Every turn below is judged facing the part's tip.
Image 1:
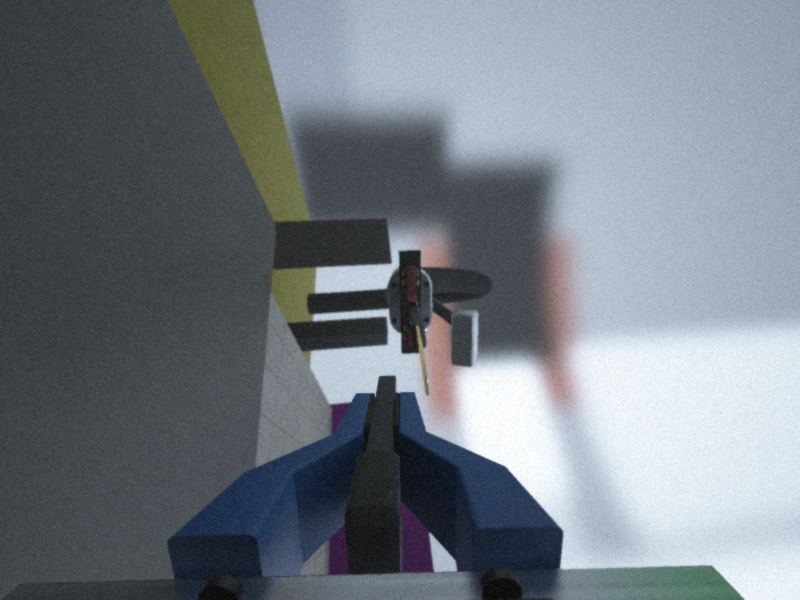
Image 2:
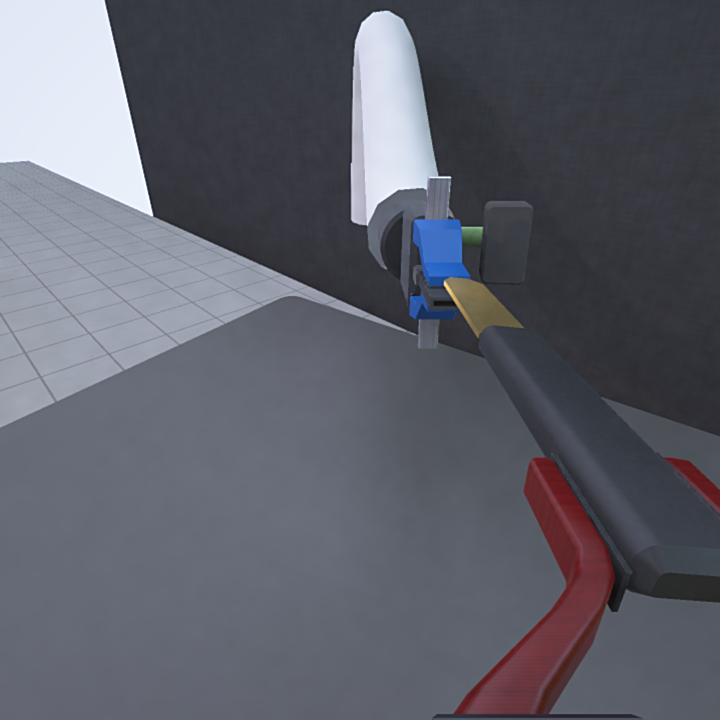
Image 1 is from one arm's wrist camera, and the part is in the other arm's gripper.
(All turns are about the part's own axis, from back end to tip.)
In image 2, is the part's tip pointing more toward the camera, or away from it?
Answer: Away
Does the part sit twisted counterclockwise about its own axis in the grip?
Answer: Yes
